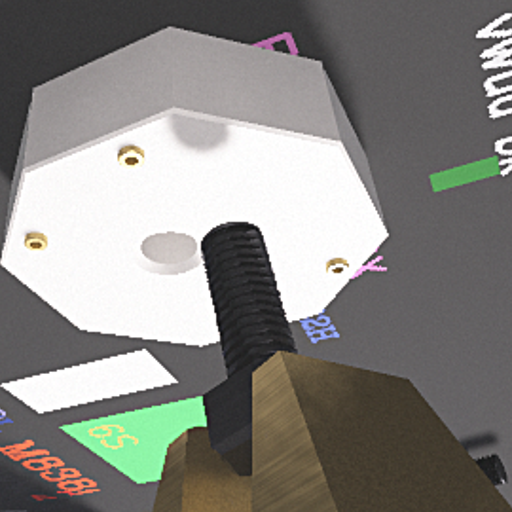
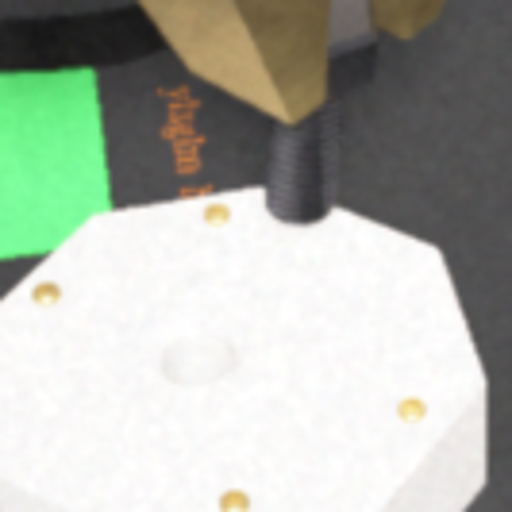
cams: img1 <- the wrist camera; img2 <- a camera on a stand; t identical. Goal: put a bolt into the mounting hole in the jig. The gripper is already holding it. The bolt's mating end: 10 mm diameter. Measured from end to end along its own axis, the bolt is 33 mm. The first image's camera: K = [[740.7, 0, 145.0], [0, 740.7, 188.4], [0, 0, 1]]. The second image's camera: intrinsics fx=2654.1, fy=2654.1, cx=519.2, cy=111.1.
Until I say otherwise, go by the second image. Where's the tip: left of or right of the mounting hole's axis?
right
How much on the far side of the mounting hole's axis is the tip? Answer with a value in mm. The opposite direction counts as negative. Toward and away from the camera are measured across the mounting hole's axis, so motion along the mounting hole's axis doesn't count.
14.7
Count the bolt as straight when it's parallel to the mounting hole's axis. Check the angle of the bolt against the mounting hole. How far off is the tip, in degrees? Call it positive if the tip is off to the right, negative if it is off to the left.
-6°
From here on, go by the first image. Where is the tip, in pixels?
(231, 240)
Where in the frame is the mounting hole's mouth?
(169, 254)
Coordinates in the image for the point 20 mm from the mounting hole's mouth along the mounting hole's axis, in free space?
(172, 354)
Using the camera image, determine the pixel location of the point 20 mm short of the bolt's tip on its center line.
(260, 357)
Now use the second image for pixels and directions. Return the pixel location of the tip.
(299, 204)
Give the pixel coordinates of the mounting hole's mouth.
(197, 351)
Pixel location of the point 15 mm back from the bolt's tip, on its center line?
(306, 119)
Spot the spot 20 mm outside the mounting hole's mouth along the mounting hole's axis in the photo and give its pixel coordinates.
(185, 240)
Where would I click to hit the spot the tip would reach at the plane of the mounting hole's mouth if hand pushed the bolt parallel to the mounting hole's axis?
(303, 266)
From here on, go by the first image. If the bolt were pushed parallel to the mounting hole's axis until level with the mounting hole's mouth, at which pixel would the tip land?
(225, 183)
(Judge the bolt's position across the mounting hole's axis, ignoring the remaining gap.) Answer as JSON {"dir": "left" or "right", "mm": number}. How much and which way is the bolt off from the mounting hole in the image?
{"dir": "right", "mm": 10.3}
